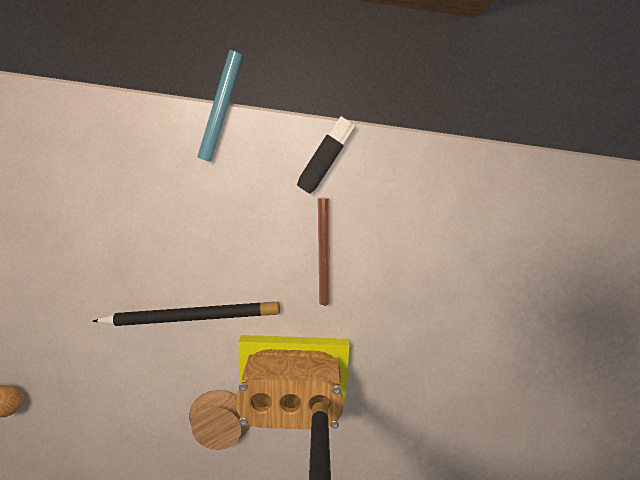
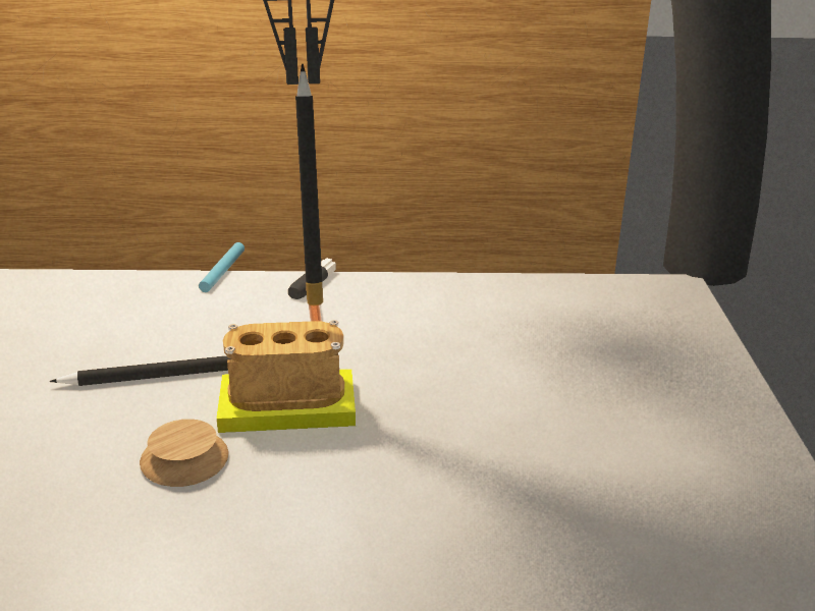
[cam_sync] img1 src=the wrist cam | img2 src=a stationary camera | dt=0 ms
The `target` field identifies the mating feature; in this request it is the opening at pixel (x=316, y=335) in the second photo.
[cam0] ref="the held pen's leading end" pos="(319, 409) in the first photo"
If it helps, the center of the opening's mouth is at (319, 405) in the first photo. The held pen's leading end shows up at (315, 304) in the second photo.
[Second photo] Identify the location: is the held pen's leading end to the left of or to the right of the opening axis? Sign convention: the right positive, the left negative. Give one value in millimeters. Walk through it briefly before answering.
Leading end at (315, 304), opening at (316, 335)
Gap along the axis ≈ 17.3 mm
Pushed straight in, it lands at (316, 327)
Its miss has a component of 0.3 px to the left
Scale that way ≈ 1.6 px/mm
Offset = 0.3 / 1.6 = 0.2 mm
Final answer: -0.2
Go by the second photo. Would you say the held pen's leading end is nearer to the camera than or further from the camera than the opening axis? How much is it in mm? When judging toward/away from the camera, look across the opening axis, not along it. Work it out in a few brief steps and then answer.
The second photo: leading end at (315, 304), opening at (316, 335)
The first photo: leading end at (319, 409), opening at (319, 405)
Let g be the gap along the axis, d the offset away from the second photo's camera, and s the offset to the right in the second photo
s ≈ -0.2 mm
In the second photo it looks 19.8 mm out along the axis: 0.86 g + 0.51 d = 19.8
In the first photo it looks 2.3 mm out along the axis: 0.59 g - 0.81 d + 0.03 s = 2.3
Solving: g = 17.3 mm, d = 9.7 mm
Final answer: 9.7 mm further
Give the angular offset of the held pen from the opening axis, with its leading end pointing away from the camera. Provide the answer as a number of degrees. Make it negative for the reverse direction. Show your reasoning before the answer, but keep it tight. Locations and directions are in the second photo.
If it were straight, the held pen would be seen about 61° from end-on
It's seen about 75° from end-on
Its tail end leans 75 - 61 = 14° further from the camera, so its leading end points nearer to the camera
Final answer: -14
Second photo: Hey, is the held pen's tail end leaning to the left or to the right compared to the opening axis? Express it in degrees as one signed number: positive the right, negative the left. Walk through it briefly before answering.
Leading end at (315, 304)
50 mm back along its center line: (311, 224)
If it were straight, that would be at (312, 230)
The difference has a component of 1.0 px to the left
At about 1.67 px/mm, that's 1.0 / 1.67 = 0.6 mm
Its tail end leans asin(0.6 / 50) = 1° that way, so its leading end points to the right
Final answer: -1
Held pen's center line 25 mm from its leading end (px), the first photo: (319, 427)
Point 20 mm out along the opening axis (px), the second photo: (315, 307)
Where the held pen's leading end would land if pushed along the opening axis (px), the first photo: (319, 392)
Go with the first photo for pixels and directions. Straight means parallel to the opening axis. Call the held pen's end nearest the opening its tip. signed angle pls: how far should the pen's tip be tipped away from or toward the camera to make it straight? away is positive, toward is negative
-14°
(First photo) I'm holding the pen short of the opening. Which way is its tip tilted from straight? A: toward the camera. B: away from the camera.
B
